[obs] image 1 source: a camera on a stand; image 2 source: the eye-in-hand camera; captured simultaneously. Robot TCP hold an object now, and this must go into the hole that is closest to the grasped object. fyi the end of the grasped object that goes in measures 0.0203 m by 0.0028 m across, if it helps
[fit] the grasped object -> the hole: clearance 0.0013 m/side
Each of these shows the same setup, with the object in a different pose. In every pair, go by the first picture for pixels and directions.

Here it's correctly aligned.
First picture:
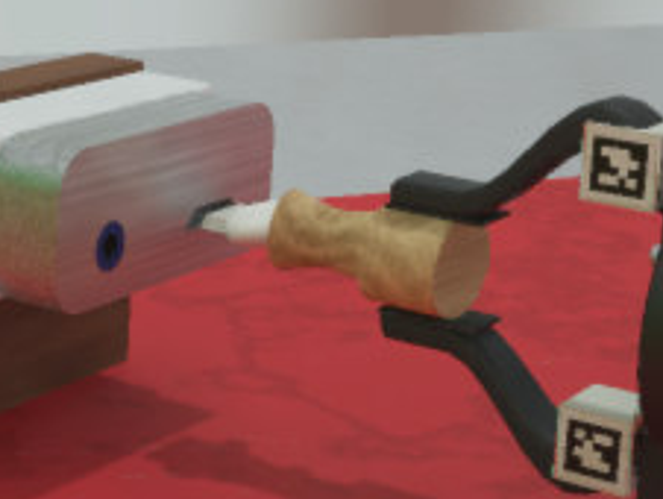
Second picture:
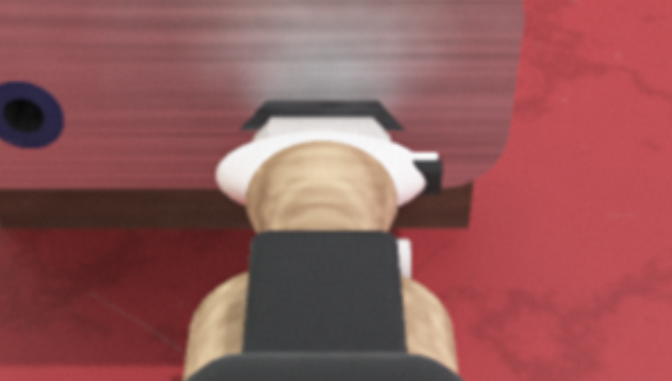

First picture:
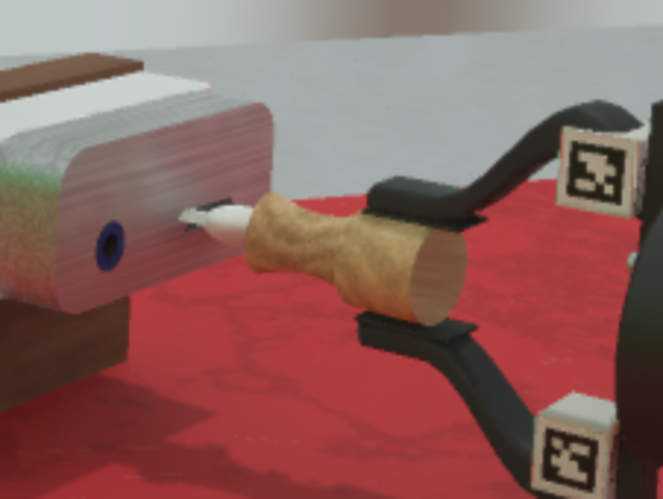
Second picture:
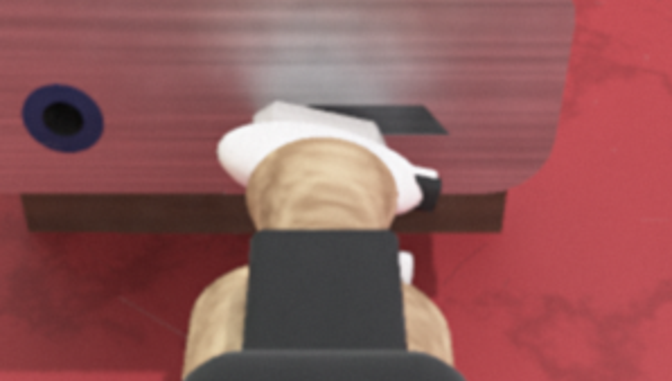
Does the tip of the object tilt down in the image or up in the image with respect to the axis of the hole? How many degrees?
Up, 1°
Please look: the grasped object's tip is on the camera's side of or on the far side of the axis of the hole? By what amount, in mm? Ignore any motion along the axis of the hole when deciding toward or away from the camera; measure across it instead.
Camera's side, 6.2 mm
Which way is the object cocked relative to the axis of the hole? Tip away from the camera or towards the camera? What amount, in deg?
0°
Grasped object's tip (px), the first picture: (199, 216)
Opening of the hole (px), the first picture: (212, 212)
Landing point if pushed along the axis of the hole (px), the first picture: (198, 216)

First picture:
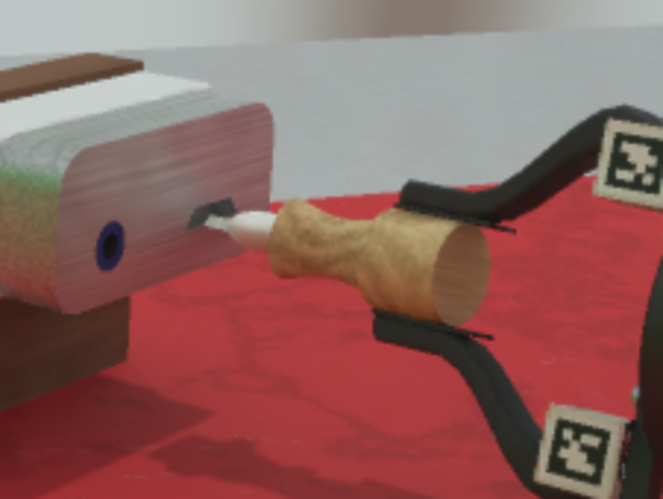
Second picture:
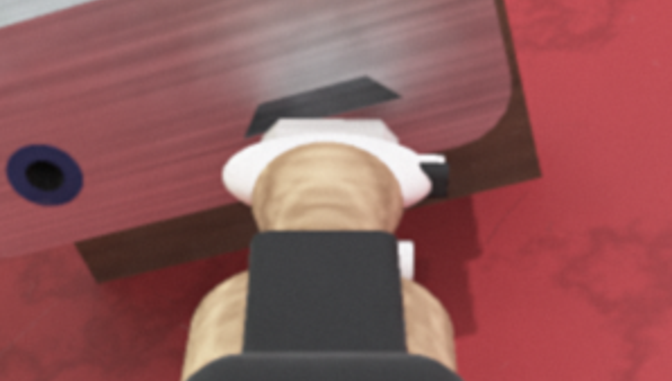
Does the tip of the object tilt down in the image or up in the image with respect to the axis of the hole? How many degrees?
0°
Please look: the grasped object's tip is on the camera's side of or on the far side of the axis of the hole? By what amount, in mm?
Far side, 2.0 mm
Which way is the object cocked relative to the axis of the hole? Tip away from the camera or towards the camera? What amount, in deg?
Away, 1°
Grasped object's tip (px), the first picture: (224, 224)
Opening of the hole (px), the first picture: (212, 212)
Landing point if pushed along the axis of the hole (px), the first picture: (214, 222)

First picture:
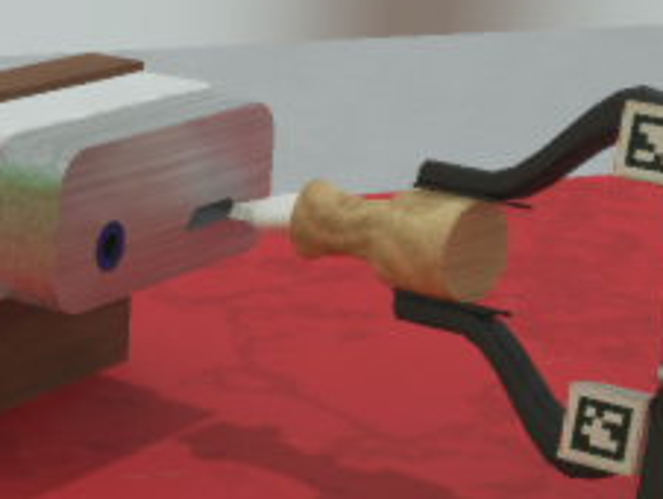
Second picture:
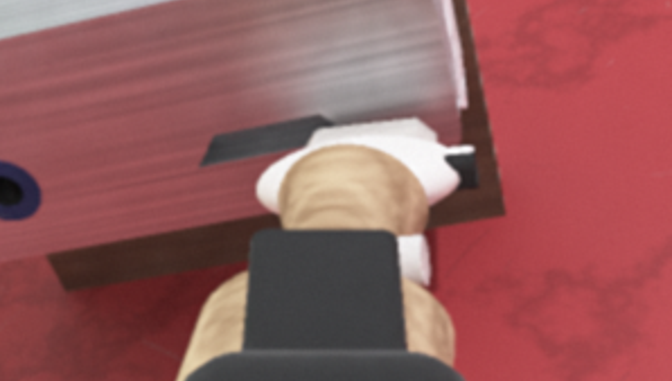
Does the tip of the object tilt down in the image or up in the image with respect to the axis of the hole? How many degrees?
0°
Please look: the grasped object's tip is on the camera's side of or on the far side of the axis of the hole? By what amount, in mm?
Far side, 14.8 mm
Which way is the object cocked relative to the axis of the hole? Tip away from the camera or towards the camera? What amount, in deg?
Away, 6°
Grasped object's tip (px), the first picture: (251, 206)
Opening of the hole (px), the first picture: (212, 212)
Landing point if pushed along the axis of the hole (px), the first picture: (243, 204)

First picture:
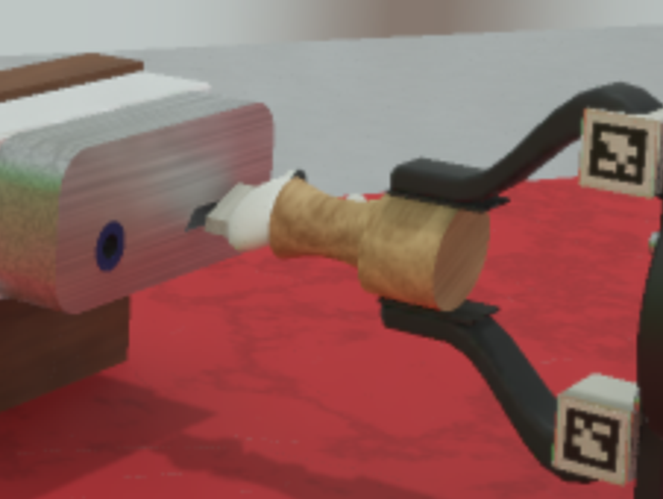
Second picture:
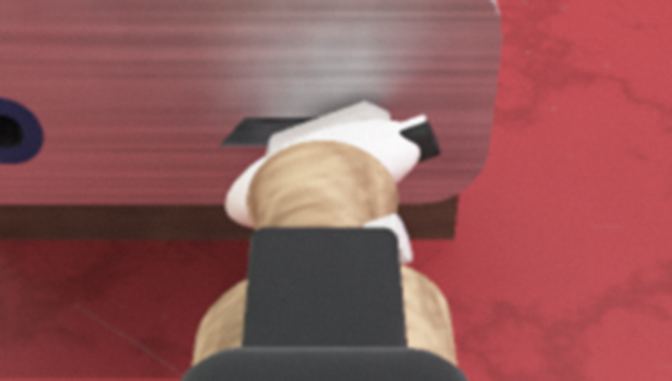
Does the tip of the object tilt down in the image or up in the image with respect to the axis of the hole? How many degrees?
0°
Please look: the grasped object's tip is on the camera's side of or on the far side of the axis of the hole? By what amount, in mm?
Far side, 2.5 mm
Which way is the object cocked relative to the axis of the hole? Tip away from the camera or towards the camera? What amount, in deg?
0°
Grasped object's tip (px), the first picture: (223, 204)
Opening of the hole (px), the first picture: (212, 212)
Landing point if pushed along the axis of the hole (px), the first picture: (219, 203)
